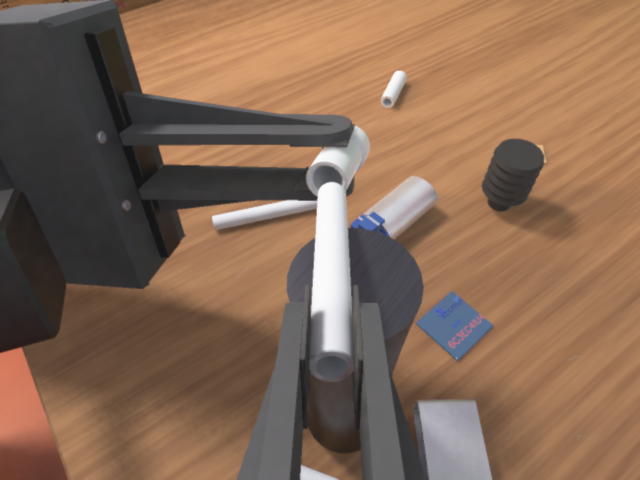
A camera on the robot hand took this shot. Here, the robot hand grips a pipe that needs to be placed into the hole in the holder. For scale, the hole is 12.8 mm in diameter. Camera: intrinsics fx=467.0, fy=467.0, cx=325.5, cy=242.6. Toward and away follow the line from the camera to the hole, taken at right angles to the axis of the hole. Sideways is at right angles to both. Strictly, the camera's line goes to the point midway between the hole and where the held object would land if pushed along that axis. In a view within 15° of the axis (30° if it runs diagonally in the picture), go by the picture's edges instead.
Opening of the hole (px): (326,181)
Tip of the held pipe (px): (331,195)
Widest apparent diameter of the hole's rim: 31 px
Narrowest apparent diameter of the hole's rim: 27 px
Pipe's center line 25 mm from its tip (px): (331,228)
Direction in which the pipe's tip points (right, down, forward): [0.01, -0.55, 0.84]
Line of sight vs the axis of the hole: 32 deg
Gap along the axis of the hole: 9.3 mm
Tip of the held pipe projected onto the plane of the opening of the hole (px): (338,184)
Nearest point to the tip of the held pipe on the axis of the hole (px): (320,192)
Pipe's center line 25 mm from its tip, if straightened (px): (312,229)
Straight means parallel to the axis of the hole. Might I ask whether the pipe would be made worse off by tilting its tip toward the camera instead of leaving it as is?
No
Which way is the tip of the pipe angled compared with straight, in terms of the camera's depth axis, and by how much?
Away from the camera, 9°
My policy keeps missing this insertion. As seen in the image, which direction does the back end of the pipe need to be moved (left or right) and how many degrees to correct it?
Left, 13 degrees
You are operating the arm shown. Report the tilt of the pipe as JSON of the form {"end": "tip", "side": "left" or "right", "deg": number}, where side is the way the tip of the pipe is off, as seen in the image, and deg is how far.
{"end": "tip", "side": "left", "deg": 13}
